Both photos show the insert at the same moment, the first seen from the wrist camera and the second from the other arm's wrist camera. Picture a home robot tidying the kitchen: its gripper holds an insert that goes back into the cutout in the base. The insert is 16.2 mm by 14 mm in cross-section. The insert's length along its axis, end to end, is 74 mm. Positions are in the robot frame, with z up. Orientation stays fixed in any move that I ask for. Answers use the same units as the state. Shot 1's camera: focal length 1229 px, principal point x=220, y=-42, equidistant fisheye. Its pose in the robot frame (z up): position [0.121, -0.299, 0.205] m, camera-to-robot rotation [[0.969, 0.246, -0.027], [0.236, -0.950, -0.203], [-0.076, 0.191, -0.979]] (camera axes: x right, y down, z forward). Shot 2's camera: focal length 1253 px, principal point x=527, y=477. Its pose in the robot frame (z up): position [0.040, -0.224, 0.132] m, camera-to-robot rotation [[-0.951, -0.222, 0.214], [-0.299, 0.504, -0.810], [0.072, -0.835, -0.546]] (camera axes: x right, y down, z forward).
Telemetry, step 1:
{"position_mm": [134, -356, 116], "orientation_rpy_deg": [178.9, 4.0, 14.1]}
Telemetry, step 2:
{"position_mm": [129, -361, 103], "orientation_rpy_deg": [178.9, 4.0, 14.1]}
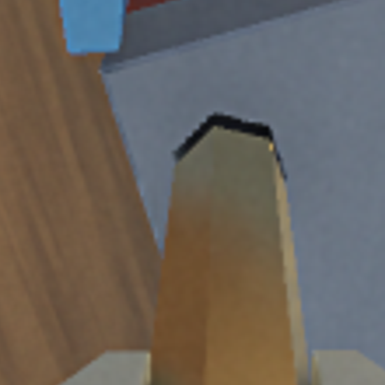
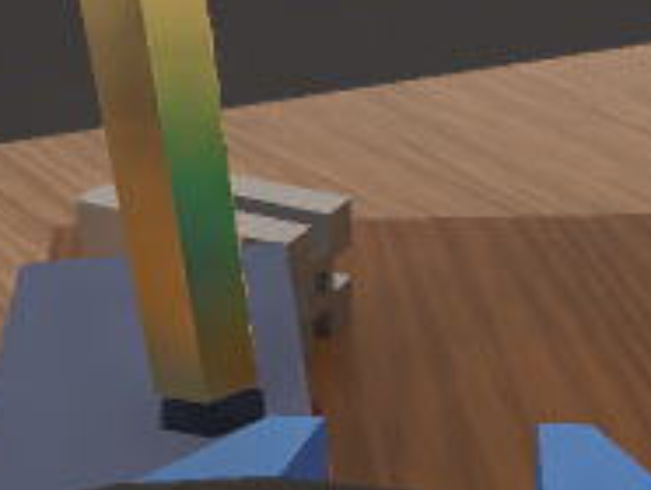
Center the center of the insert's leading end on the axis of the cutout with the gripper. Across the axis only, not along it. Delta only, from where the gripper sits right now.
[0, 0, 0]
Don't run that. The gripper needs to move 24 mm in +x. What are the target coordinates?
[153, -361, 103]
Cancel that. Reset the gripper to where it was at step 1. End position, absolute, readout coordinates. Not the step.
[134, -356, 116]
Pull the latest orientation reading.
[178.9, 4.0, 14.1]
